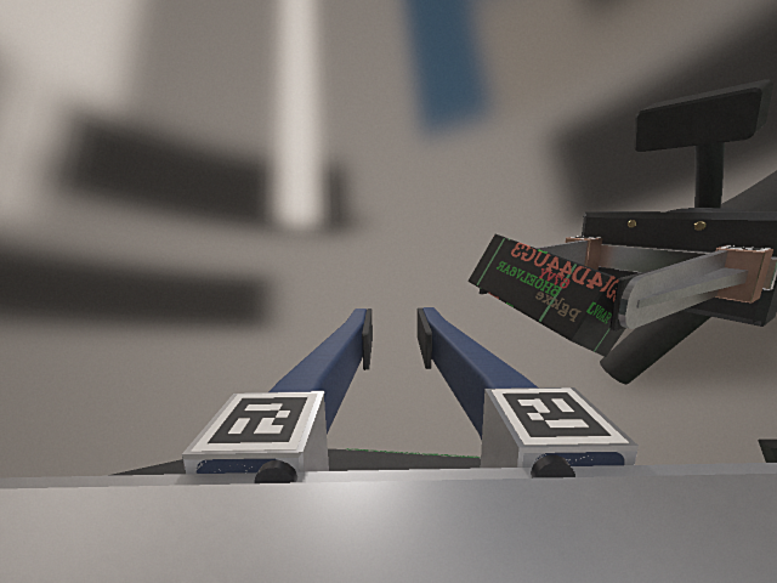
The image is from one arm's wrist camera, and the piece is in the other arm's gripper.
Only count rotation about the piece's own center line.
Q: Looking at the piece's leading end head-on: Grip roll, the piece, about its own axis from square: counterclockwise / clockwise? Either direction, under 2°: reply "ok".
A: Clockwise
